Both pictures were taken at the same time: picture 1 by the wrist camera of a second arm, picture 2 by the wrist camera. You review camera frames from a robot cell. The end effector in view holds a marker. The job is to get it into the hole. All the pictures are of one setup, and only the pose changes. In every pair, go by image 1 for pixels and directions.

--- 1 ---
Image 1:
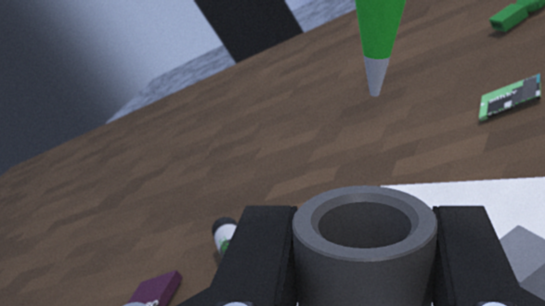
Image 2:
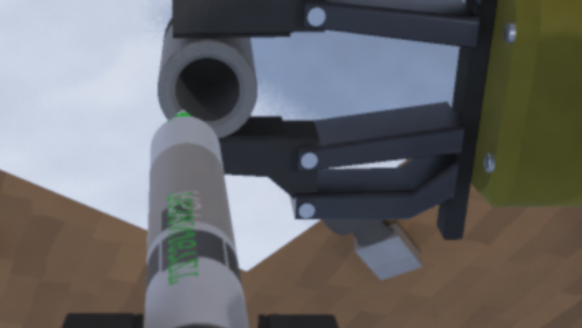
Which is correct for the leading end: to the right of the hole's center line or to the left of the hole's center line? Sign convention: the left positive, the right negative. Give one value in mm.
-2
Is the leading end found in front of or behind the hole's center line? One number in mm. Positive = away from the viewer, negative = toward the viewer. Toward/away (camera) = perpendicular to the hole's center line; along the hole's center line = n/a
6
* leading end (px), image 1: [374, 94]
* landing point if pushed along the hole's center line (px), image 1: [373, 202]

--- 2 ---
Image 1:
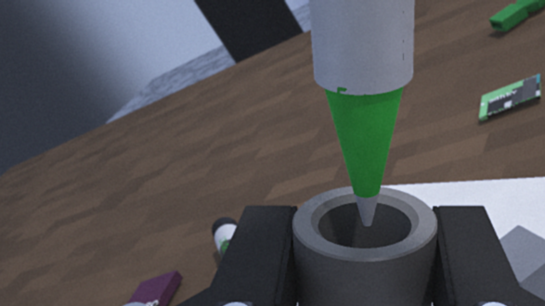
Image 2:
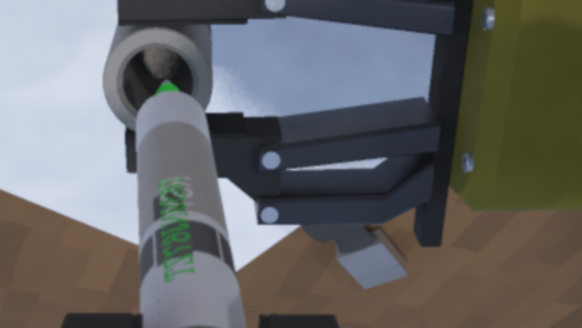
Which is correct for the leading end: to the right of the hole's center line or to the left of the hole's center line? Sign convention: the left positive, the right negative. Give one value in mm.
0
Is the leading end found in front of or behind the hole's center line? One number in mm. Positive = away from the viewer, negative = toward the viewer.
-2
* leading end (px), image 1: [367, 224]
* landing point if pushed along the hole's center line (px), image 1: [367, 224]
